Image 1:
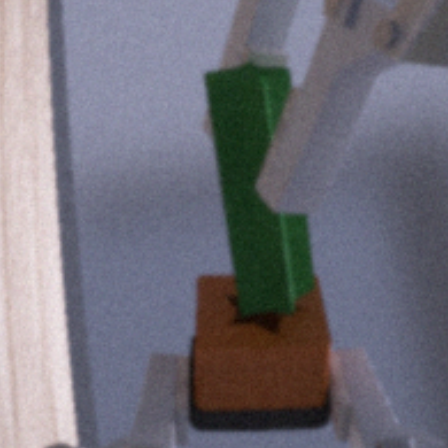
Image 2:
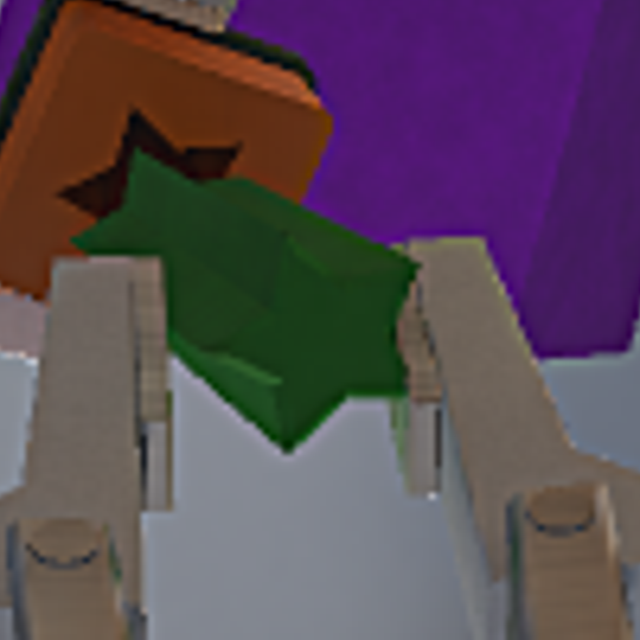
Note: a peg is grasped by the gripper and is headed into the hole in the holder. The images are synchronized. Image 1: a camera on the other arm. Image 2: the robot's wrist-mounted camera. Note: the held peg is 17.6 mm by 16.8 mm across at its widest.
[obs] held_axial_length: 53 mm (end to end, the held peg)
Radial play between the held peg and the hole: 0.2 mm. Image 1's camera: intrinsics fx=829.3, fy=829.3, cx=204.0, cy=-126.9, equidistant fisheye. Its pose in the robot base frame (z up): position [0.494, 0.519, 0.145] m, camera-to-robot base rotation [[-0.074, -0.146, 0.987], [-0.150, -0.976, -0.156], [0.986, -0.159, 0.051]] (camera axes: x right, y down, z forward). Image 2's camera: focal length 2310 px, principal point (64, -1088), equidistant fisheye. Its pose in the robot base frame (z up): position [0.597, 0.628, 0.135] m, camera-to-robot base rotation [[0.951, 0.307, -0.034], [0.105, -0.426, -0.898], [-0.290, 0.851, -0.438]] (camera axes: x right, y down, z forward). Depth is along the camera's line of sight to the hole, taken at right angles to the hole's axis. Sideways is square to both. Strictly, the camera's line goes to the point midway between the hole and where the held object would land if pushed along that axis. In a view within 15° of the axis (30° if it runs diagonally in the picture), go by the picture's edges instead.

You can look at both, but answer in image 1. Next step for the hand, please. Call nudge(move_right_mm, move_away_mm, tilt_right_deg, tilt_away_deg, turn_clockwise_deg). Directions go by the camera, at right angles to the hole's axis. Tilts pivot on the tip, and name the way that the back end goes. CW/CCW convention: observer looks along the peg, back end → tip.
nudge(-2.6, -2.0, 8, -4, 4)
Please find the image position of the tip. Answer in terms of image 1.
(273, 299)
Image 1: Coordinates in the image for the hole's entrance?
(260, 309)
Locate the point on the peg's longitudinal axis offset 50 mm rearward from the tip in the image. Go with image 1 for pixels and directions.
(244, 86)
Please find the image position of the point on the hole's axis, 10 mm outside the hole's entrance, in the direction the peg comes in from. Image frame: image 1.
(262, 273)
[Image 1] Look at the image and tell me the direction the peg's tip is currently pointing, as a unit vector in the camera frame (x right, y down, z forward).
[0.14, 0.99, 0.07]
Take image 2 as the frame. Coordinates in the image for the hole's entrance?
(156, 198)
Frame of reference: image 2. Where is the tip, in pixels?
(164, 233)
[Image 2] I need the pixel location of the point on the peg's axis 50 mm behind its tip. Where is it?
(316, 336)
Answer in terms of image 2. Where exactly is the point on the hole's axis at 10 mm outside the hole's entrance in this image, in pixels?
(167, 224)
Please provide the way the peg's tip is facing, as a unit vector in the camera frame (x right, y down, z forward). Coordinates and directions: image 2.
[-0.18, 0.38, 0.91]
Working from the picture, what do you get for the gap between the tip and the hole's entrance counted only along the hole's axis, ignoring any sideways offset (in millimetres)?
1.4 mm
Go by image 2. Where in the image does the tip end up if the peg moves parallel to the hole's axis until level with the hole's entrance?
(162, 229)
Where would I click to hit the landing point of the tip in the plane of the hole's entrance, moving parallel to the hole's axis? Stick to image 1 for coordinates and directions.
(273, 304)
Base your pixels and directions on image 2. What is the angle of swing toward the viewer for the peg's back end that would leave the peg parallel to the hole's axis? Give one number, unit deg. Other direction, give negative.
-3
